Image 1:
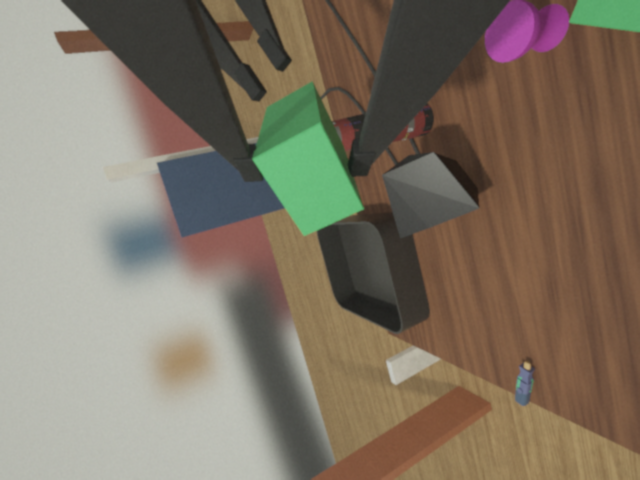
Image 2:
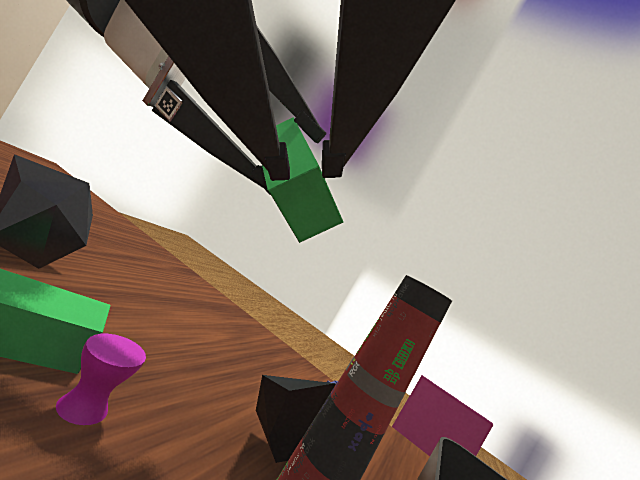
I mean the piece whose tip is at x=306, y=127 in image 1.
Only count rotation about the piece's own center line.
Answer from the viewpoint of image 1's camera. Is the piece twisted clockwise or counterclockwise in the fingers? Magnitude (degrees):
Counterclockwise, 25°
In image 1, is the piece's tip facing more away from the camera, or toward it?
Away
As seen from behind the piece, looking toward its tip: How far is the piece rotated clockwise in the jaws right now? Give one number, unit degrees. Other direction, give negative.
-25
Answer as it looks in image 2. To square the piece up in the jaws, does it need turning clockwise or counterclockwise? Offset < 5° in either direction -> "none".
Counterclockwise
